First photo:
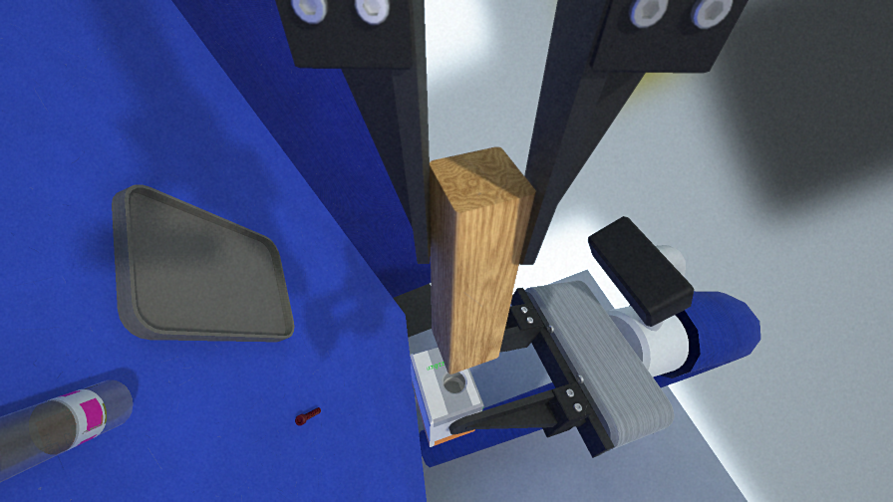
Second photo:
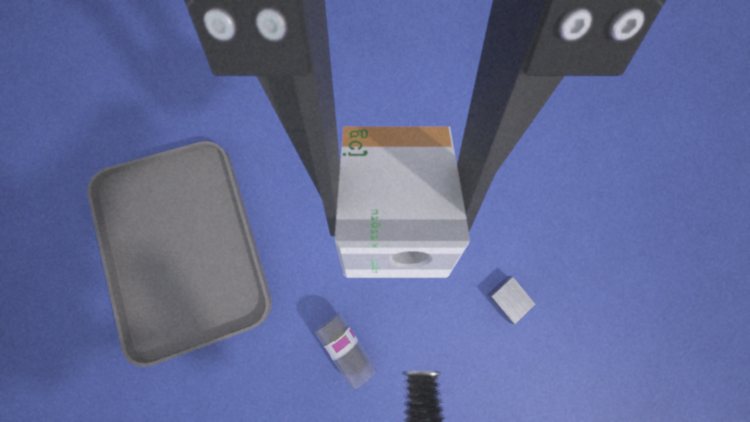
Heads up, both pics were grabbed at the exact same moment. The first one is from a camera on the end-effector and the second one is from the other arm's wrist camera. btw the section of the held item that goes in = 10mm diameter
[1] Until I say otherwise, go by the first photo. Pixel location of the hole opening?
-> (454, 381)
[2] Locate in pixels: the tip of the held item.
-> (463, 356)
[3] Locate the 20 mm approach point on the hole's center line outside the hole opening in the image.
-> (457, 365)
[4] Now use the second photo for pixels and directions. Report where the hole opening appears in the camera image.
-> (410, 259)
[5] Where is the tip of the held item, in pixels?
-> (421, 371)
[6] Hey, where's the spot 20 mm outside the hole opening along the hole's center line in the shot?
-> (414, 330)
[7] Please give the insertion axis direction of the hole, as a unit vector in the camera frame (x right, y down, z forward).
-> [0.00, -0.86, 0.52]
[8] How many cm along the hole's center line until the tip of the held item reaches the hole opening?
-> 2.99 cm
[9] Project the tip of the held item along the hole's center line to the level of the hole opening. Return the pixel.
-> (413, 257)
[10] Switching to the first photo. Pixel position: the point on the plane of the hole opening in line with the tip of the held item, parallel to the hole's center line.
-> (458, 381)
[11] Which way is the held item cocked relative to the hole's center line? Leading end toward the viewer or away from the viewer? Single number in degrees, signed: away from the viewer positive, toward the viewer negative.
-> 1
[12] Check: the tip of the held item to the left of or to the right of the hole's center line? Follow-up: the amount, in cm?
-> right, 0.21 cm
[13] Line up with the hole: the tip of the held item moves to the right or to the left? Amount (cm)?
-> left, 0.21 cm
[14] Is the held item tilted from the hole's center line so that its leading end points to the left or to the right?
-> right
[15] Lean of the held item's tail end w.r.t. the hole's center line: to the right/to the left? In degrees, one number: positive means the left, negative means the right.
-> 2
